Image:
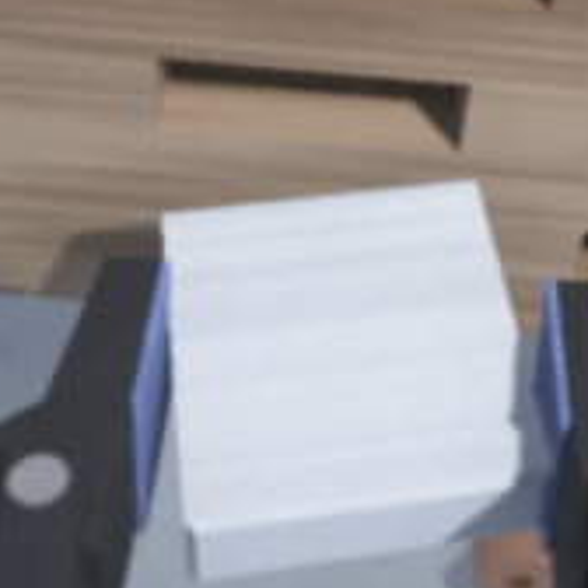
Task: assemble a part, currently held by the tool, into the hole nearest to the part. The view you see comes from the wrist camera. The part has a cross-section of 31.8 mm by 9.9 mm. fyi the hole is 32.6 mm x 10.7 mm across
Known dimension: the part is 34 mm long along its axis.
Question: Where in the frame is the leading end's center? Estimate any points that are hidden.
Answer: x=319, y=221
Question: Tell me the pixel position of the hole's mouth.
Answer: x=311, y=106
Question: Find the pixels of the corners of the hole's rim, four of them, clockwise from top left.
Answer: x=156, y=57, x=471, y=84, x=459, y=153, x=157, y=128
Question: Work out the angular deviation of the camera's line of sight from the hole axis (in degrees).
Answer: 47
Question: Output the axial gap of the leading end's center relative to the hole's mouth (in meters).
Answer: 0.0097
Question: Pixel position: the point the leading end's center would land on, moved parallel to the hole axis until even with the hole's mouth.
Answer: x=326, y=150
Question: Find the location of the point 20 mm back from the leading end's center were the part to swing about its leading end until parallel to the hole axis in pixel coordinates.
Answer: x=304, y=391
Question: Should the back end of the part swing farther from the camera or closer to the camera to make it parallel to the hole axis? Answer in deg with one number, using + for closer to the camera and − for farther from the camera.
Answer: 1
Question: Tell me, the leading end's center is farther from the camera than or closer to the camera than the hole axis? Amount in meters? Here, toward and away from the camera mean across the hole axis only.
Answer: 0.0066 m farther
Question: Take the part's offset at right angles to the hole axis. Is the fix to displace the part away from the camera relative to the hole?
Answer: No
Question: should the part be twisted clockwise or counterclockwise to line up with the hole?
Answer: clockwise
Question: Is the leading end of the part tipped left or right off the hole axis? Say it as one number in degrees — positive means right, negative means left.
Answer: -12
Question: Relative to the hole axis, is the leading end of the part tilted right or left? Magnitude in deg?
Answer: 12 degrees left
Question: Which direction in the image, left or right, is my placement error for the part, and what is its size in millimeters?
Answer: Right, 2.0 mm
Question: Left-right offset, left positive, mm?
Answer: -2.0 mm
